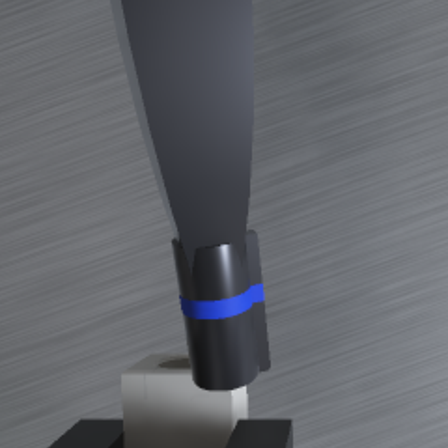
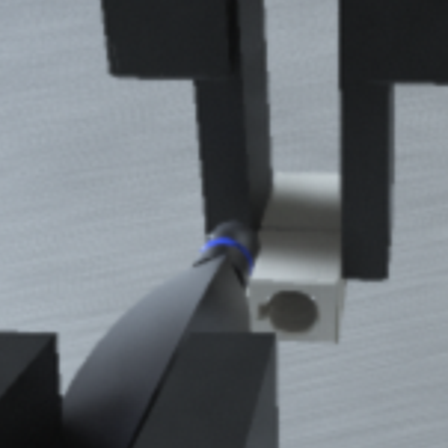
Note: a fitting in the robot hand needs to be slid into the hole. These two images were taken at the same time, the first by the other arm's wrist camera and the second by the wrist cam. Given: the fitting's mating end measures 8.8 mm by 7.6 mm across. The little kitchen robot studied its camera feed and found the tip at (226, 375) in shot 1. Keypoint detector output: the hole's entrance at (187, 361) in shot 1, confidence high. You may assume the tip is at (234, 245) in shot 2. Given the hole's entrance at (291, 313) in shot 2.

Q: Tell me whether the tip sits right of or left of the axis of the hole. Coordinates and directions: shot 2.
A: Left

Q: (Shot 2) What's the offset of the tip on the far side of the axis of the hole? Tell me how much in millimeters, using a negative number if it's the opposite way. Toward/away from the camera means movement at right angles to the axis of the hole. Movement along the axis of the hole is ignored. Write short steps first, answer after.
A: Shot 2: tip at (234, 245), hole at (291, 313)
Shot 1: tip at (226, 375), hole at (187, 361)
Let g be the gap along the axis, d the offset away from shot 2's camera, and s the offset to the right in shot 2
s ≈ -10.7 mm
In shot 2 it looks -7.6 mm out along the axis: 0.6 g + 0.8 d + 0.05 s = -7.6
In shot 1 it looks -1.9 mm out along the axis: 0.98 g + 0.18 d + 0.11 s = -1.9
Solving: g = 1.0 mm, d = -9.6 mm
Answer: -9.6

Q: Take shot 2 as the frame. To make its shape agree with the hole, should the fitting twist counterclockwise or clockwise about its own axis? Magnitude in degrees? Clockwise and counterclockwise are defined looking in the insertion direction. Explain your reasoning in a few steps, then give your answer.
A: Across its tip, its midline runs from (224, 222) to (245, 268)
Matched to the hole, that would run from (234, 220) to (235, 270)
So it's rolled about 22° counterclockwise
Answer: 22° clockwise

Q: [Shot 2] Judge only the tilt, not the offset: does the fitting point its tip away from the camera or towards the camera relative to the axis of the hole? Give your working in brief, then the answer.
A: If it were straight, the fitting would be seen about 34° from end-on
It's seen about 20° from end-on
Its rear end leans 34 - 20 = 14° towards the camera, so its tip points away from the camera
Answer: Away

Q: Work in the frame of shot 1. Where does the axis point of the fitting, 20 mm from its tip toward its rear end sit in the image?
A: (203, 202)

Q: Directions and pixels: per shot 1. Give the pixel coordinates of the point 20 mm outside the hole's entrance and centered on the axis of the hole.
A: (182, 210)

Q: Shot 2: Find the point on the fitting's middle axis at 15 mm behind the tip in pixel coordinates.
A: (217, 281)

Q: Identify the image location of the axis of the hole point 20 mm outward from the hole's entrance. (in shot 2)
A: (271, 402)

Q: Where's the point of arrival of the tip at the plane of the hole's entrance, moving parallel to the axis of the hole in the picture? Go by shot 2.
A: (236, 242)

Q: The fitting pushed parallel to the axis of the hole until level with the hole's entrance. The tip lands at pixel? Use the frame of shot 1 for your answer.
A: (226, 384)

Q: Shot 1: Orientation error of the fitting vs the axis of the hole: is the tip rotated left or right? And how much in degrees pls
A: 6° right
